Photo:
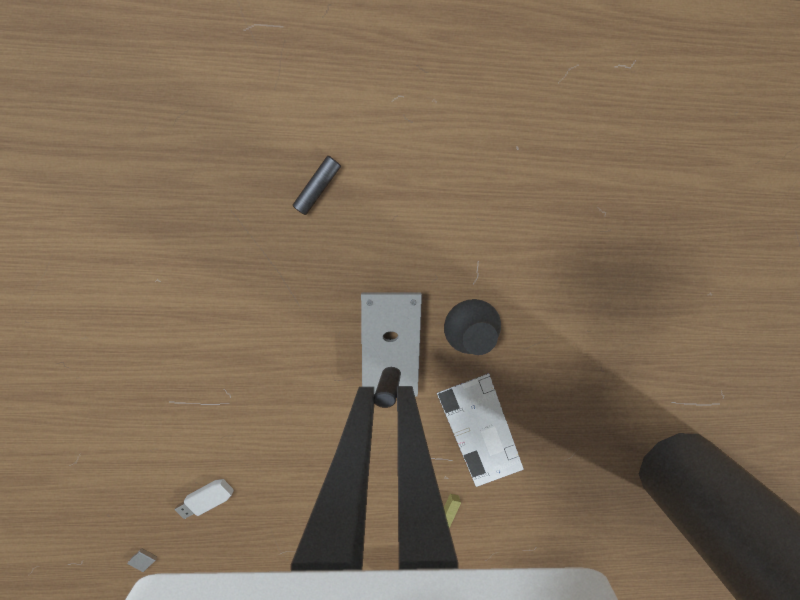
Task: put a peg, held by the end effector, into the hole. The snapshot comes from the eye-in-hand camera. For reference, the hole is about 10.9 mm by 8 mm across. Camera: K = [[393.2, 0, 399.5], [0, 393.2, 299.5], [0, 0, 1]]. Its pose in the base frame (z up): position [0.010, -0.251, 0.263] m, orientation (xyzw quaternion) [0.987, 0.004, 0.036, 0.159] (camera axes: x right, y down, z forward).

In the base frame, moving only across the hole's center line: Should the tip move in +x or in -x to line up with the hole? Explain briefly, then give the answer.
Move right ≈ 1.9 mm, along [0.99, 0.11, 0.00]
Move away from the camera ≈ 3.5 mm, along [0.11, -0.99, 0.00]
x: 1.9 × 0.99 + 3.5 × 0.11 = 2.3 mm
Final answer: +x

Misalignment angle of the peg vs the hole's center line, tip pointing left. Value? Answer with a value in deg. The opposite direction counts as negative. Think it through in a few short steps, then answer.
Tip at (391, 373)
30 mm back along its center line: (386, 393)
If it were straight, that would be at (394, 403)
The difference has a component of 7.1 px left
At about 2.11 px/mm, that's 7.1 / 2.11 = 3.4 mm
Its tail end leans asin(3.4 / 30) = 7° that way, so its tip points right
Final answer: -7

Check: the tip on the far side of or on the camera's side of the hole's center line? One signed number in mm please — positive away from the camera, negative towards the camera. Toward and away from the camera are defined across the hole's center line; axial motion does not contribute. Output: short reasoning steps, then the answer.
Tip at (391, 373), hole at (390, 336)
Gap along the axis ≈ 56.4 mm
Pushed straight in, it lands at (387, 332)
Its miss has a component of 4.7 px towards the camera
Scale that way ≈ 1.34 px/mm
Offset = 4.7 / 1.34 = 3.5 mm
Final answer: -3.5

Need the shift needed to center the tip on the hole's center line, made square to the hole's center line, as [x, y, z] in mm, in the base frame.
[2.2, -3.3, 0.0]

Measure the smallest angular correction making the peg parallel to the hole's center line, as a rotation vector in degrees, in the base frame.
[10, 8, 0]

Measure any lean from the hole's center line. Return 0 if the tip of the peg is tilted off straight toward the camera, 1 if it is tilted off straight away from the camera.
1

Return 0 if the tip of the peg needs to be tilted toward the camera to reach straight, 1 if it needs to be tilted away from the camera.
0

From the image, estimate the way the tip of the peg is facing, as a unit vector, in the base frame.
[0.13, -0.18, -0.98]

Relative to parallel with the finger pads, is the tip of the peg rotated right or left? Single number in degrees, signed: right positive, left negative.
4
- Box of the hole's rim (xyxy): [382, 331, 398, 342]
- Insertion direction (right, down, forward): [-0.07, -0.31, 0.95]
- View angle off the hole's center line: 24°
